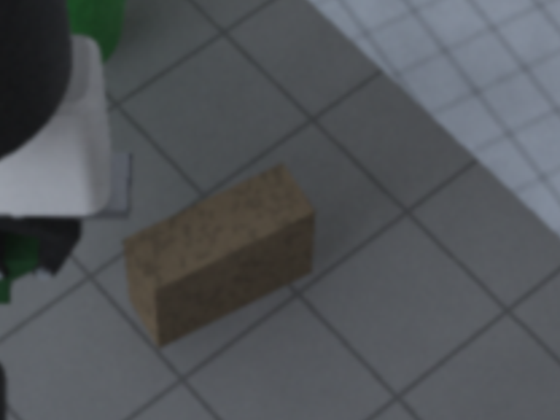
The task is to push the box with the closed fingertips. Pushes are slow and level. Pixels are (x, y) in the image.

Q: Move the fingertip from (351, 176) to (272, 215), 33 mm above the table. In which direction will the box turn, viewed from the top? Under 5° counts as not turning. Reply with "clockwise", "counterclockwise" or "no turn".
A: no turn
